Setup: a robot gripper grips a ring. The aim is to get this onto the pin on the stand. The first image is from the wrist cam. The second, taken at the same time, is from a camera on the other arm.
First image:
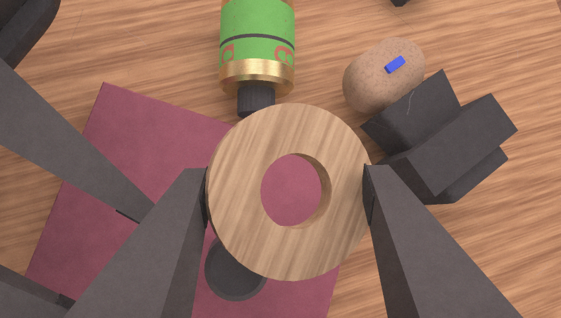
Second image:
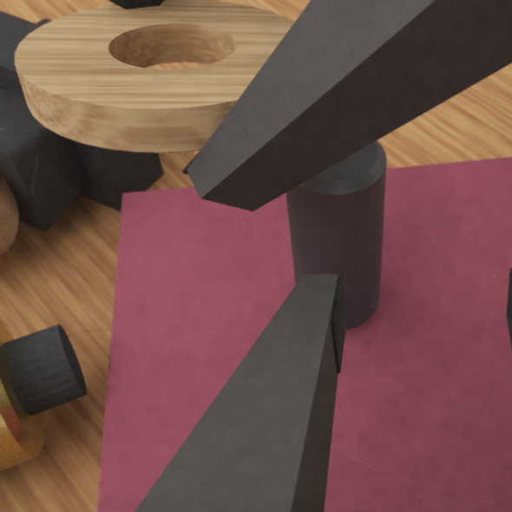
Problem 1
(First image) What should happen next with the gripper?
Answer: Tilt the ring's rear end 10° left and 6° up in the image, pivoting on its leading end. Move the ring 14.8 mm left and 25.3 mm down in the image. Then guide it straight on.
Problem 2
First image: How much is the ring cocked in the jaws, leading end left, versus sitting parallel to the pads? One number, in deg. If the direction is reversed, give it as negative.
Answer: 19
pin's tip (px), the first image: [237, 268]
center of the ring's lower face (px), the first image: [288, 190]
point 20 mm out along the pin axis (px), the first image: [240, 277]
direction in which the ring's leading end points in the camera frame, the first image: [-0.31, 0.03, 0.95]
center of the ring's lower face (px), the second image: [180, 85]
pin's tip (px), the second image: [334, 151]
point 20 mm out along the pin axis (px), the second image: [332, 69]
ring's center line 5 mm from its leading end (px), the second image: [176, 60]
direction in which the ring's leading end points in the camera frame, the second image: [-0.08, 0.78, 0.62]
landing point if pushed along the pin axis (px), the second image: [193, 142]
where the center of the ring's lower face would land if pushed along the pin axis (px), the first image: [281, 192]
